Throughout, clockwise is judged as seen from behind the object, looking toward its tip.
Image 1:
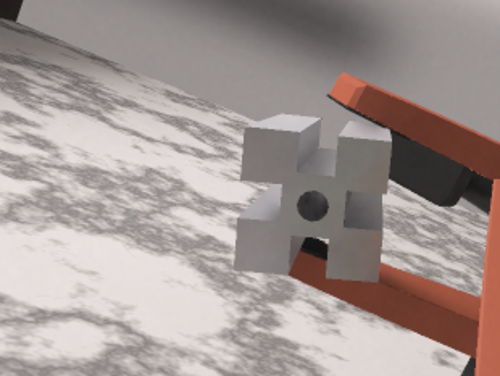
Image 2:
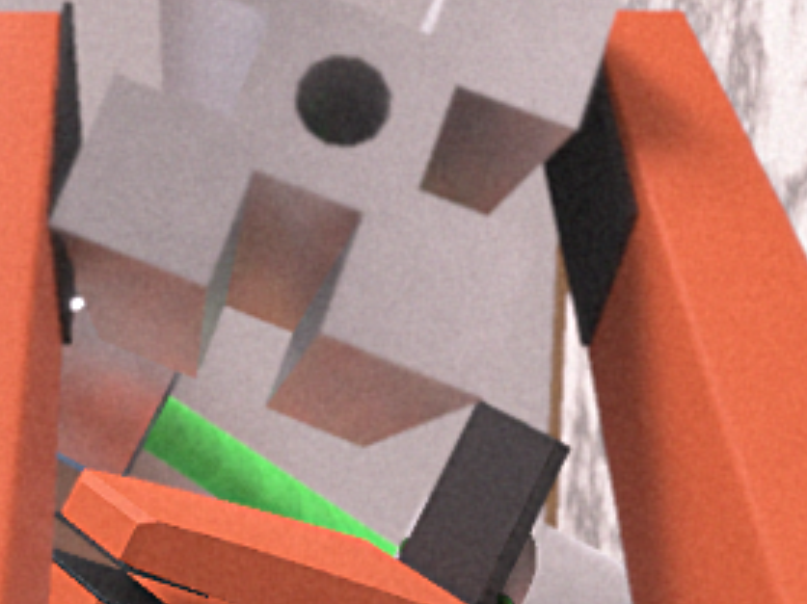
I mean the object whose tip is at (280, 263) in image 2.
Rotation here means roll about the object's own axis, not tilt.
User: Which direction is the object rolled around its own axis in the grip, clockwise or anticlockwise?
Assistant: clockwise
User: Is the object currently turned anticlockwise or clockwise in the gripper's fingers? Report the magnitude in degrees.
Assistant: 22 deg clockwise
